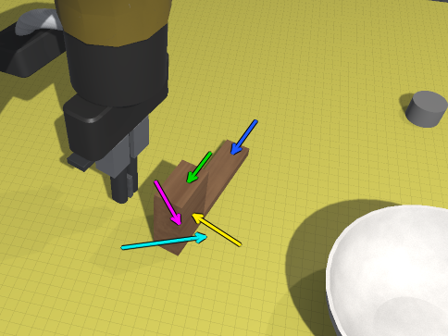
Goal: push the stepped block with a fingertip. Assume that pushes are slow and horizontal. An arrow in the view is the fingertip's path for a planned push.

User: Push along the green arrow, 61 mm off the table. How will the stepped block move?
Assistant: It slides along with almost no turn.
